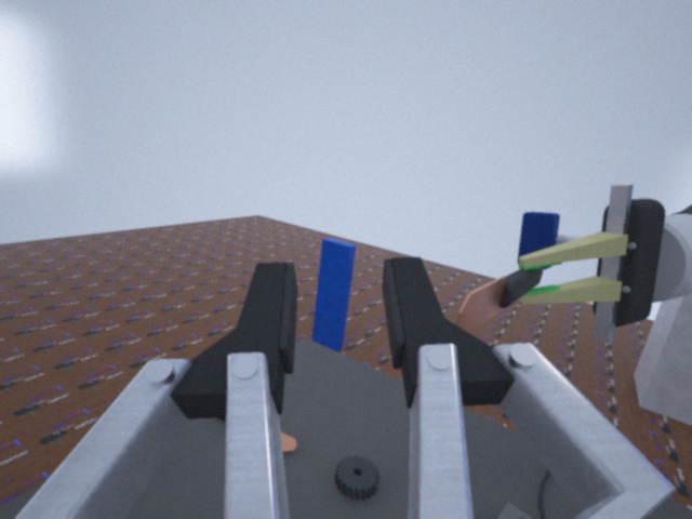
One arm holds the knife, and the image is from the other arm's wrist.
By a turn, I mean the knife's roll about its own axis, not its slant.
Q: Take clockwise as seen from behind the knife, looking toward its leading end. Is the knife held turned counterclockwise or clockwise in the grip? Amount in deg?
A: Counterclockwise, 9°
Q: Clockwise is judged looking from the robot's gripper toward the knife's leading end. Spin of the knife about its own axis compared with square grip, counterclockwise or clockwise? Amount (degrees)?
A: Counterclockwise, 9°
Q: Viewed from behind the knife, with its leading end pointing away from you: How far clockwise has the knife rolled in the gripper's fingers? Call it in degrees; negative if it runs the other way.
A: -9
